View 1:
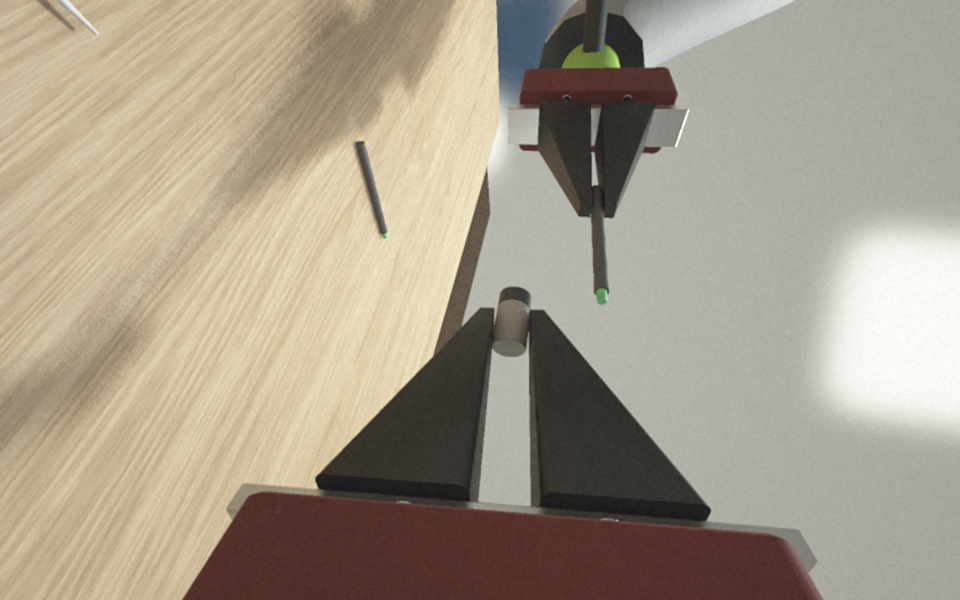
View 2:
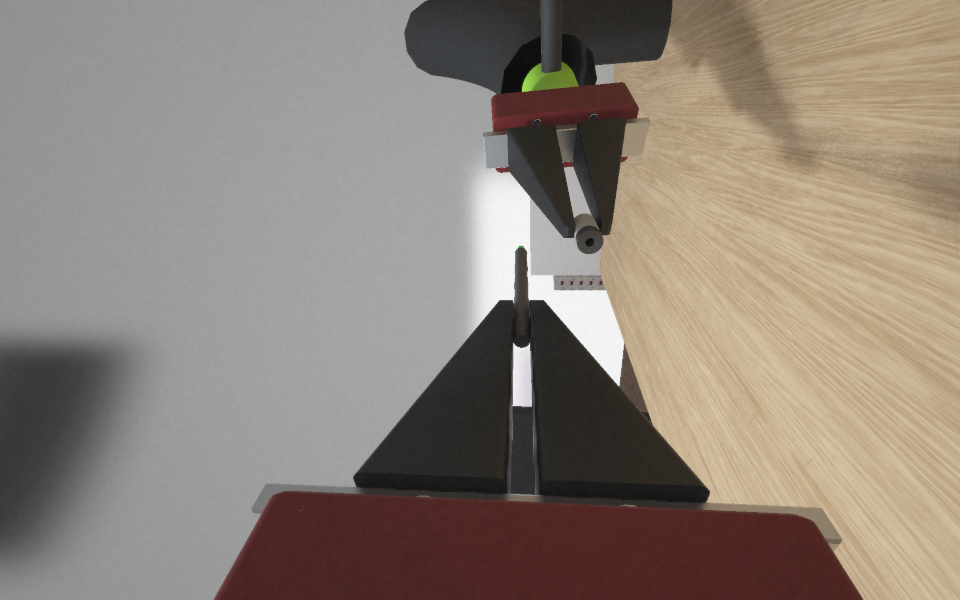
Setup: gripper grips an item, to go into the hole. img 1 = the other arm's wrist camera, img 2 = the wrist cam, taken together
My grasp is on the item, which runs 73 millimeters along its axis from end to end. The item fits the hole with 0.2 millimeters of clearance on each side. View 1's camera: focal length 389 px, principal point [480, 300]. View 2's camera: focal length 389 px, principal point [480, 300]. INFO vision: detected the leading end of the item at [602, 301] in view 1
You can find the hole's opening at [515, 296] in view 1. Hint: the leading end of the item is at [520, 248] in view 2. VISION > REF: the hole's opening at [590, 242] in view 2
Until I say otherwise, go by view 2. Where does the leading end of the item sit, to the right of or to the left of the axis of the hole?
Left
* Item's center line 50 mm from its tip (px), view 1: [597, 219]
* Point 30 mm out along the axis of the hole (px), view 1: [521, 244]
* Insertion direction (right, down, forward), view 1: [-0.15, 0.77, -0.62]
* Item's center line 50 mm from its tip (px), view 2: [521, 303]
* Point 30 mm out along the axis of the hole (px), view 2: [601, 271]
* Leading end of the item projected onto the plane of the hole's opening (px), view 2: [520, 246]
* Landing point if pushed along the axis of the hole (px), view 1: [602, 305]

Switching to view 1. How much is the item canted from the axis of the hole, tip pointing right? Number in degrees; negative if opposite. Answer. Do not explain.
0.0

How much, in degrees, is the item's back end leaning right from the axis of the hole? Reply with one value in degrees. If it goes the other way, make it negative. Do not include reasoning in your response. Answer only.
0.0
